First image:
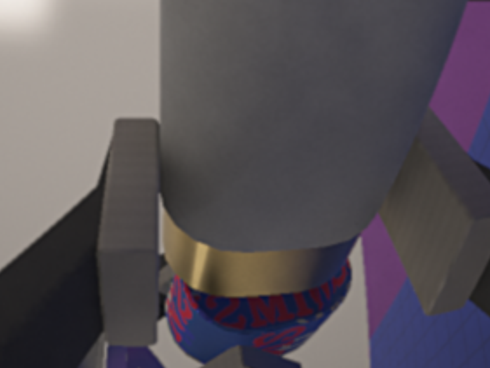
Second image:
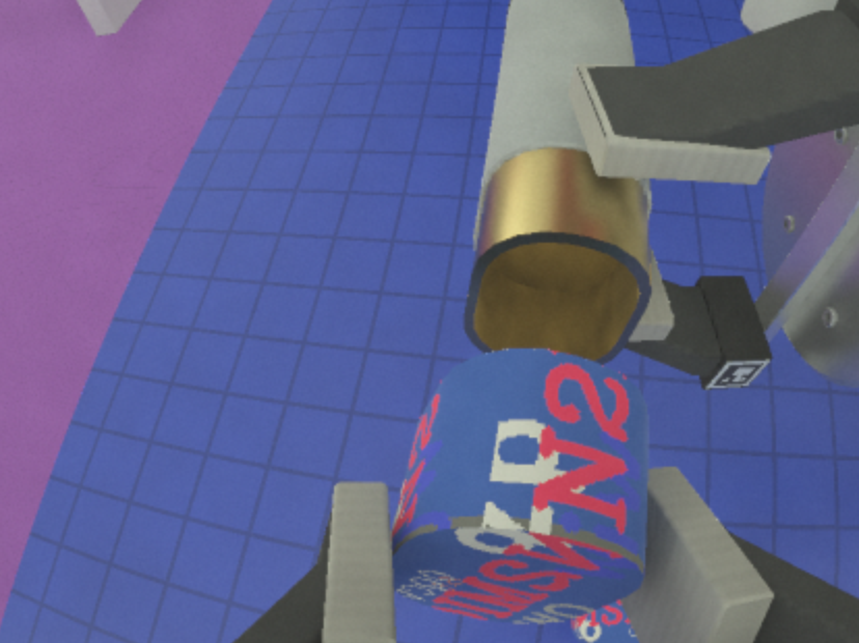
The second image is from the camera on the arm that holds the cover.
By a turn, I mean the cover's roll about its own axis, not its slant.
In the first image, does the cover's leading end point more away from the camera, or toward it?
Toward
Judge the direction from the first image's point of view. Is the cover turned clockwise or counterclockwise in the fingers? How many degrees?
12° counterclockwise
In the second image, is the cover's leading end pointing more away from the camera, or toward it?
Away
